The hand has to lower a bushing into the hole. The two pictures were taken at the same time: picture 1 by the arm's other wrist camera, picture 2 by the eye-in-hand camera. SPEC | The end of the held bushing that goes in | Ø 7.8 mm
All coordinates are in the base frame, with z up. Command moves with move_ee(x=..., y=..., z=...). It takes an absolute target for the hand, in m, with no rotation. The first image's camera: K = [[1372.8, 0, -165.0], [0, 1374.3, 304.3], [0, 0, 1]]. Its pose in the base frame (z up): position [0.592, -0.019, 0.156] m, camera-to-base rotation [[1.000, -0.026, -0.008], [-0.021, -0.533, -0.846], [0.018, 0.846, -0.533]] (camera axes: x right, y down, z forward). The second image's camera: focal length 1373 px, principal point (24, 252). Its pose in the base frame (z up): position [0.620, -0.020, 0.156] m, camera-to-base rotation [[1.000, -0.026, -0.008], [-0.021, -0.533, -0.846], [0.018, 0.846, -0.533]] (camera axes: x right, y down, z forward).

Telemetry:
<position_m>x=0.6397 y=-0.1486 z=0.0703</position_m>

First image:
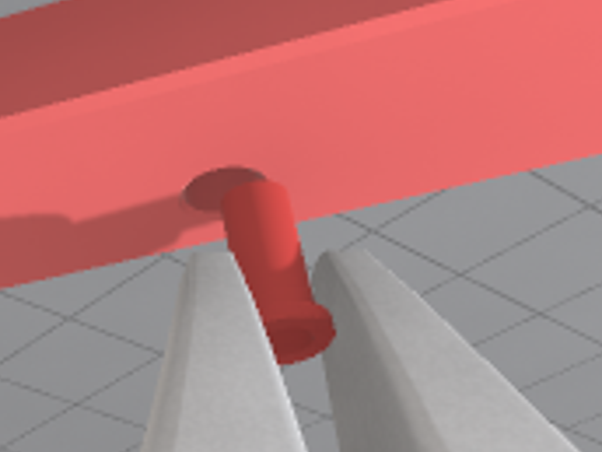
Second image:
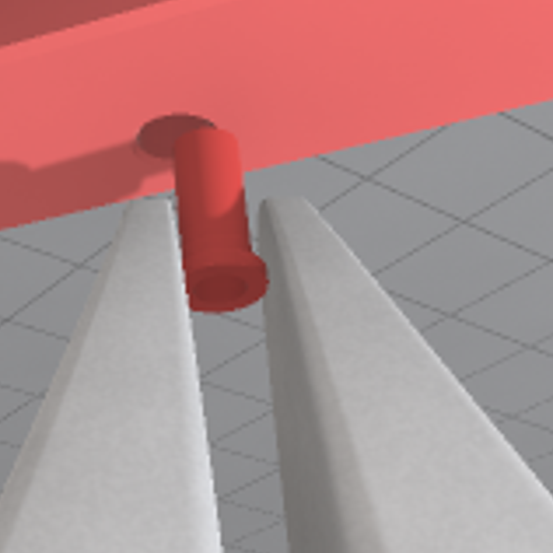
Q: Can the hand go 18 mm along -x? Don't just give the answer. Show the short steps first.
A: Now at x=0.6397 y=-0.1486 z=0.0703
Move by x=-0.0180 y=0.0000 z=0.0000
x: 0.6397 - 0.0180 = 0.6217
y: -0.1486 + 0.0000 = -0.1486
z: 0.0703 + 0.0000 = 0.0703
Answer: move_ee(x=0.6217, y=-0.1486, z=0.0703)

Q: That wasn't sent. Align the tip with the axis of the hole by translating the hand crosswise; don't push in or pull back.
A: move_ee(x=0.6363, y=-0.1487, z=0.0703)
